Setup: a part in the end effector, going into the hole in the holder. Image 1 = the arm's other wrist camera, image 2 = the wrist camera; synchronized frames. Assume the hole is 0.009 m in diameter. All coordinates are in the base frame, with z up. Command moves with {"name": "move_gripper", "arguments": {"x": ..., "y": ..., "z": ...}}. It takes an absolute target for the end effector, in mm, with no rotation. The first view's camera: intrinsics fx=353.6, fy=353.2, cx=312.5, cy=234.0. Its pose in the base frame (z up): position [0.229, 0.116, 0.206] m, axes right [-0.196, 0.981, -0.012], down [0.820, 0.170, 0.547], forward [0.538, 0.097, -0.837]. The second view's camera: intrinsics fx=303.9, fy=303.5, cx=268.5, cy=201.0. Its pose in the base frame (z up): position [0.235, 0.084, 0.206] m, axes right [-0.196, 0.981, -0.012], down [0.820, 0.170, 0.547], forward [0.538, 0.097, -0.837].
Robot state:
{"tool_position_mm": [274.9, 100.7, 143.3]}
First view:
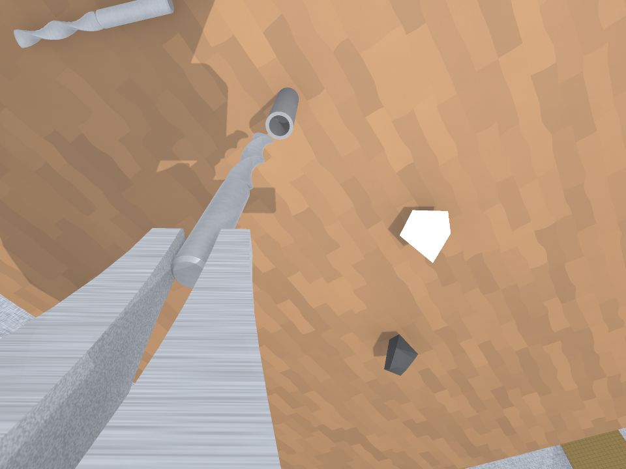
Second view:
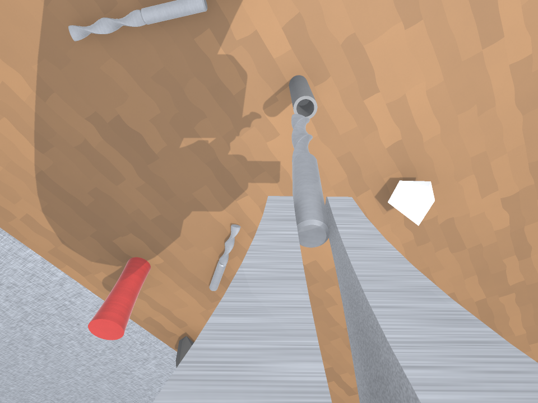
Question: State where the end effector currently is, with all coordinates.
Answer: [274.9, 100.7, 143.3]

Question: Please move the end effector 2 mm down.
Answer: {"name": "move_gripper", "arguments": {"x": 274.9, "y": 100.7, "z": 141.3}}

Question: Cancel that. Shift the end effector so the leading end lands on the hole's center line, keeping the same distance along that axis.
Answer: {"name": "move_gripper", "arguments": {"x": 275.1, "y": 104.9, "z": 143.3}}
